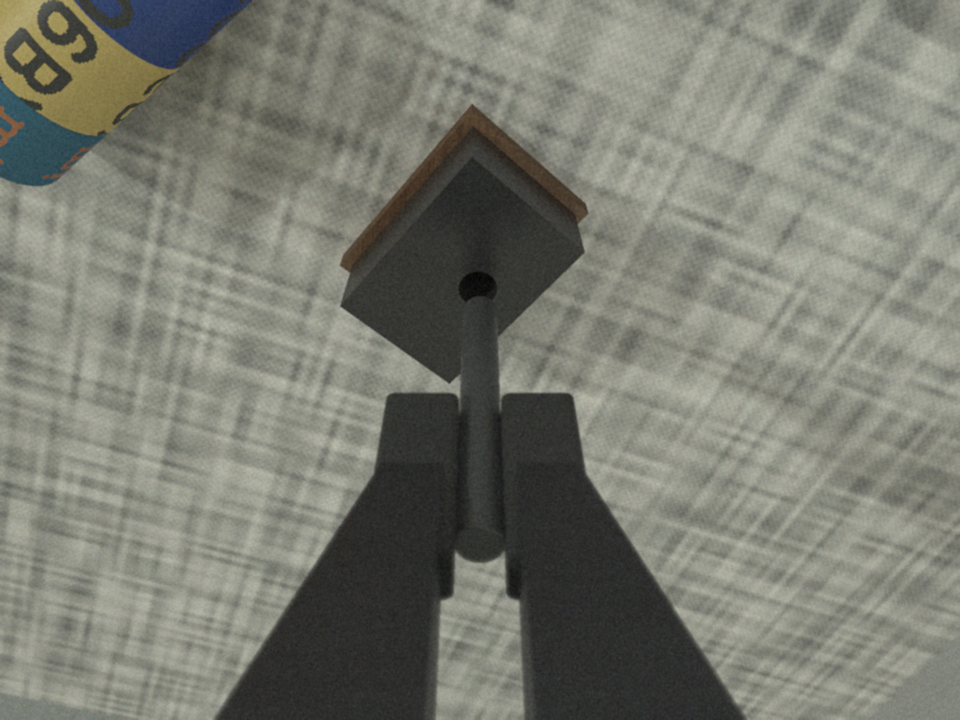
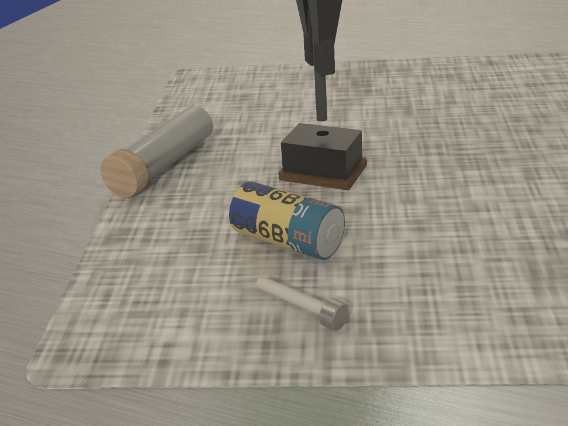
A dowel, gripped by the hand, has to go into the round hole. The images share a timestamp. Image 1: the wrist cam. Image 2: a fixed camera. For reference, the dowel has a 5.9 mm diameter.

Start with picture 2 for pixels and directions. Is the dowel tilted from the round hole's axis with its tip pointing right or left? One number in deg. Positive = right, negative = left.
0
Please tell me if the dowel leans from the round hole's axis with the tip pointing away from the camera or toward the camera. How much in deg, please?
0 deg
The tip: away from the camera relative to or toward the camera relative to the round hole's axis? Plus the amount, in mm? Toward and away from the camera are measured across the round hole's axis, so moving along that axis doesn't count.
0 mm
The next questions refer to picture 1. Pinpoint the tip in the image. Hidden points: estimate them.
[480, 311]
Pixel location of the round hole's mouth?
[477, 288]
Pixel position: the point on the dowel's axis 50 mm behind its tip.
[480, 514]
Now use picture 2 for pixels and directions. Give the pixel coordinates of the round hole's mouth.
[322, 133]
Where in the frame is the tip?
[322, 119]
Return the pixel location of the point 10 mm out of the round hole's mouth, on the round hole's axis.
[321, 116]
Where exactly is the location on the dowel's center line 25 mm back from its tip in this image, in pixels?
[320, 75]
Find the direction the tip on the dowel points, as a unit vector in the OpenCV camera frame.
[0.07, 0.86, 0.51]
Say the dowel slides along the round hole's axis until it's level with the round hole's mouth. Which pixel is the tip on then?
[322, 133]
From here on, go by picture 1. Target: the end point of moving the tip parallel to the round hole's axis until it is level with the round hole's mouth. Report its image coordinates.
[480, 289]
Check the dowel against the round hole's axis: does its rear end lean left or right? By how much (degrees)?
0 deg
